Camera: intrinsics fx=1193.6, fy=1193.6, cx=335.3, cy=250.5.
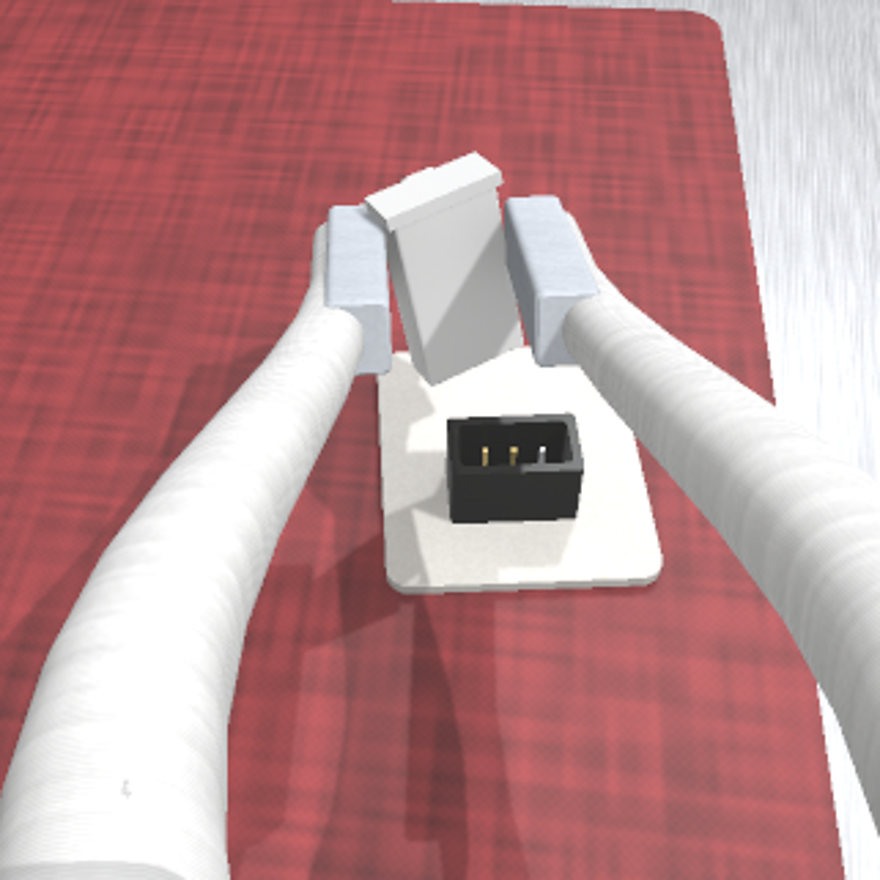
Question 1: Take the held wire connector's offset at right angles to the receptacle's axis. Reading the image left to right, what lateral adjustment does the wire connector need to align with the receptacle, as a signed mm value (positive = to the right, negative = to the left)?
+7 mm
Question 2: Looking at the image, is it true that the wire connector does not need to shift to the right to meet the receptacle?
No
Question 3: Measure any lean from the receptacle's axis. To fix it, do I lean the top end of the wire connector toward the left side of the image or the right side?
Right side
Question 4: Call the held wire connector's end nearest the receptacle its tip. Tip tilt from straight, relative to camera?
10° toward the camera.
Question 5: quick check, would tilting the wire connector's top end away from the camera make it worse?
yes
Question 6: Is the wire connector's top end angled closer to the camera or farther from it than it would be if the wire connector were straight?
It's angled farther from the camera.
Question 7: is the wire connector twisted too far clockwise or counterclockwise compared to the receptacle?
counterclockwise
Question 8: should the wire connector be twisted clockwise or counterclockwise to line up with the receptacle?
clockwise
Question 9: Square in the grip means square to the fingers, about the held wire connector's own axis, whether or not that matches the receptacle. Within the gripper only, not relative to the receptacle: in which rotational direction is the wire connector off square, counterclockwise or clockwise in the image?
Counterclockwise
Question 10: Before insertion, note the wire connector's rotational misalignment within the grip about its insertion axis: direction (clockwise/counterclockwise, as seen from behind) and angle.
Counterclockwise, 23°
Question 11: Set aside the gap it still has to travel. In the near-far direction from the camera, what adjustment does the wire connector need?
Move it nearer the camera.
